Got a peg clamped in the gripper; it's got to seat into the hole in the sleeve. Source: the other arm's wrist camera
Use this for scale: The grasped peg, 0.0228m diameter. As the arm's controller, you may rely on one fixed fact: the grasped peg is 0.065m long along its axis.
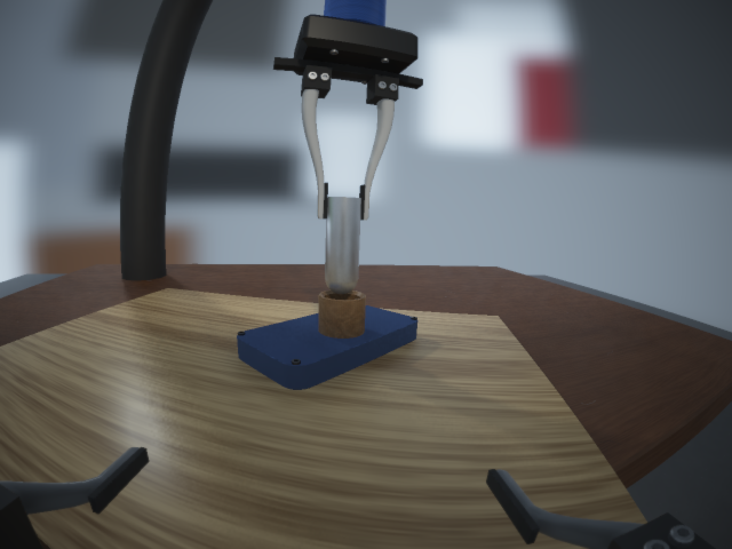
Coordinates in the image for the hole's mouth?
[342, 294]
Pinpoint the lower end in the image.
[341, 293]
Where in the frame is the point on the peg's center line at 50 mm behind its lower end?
[343, 220]
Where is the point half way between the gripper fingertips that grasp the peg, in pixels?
[342, 219]
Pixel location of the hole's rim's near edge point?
[342, 299]
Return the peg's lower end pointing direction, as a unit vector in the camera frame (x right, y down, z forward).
[-0.04, 0.98, 0.17]
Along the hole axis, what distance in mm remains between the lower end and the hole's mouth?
0.9 mm
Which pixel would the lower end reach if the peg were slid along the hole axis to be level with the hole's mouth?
[341, 295]
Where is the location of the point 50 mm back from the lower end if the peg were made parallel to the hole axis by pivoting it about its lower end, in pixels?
[343, 220]
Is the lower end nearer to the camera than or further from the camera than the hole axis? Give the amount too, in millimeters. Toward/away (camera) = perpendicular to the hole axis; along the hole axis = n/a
Unclear from this view: probably between 4.0 mm nearer and 11.0 mm further. I'd look again from closer, or from another side.
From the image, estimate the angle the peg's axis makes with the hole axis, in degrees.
0 deg
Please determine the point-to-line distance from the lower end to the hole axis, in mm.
1.5 mm
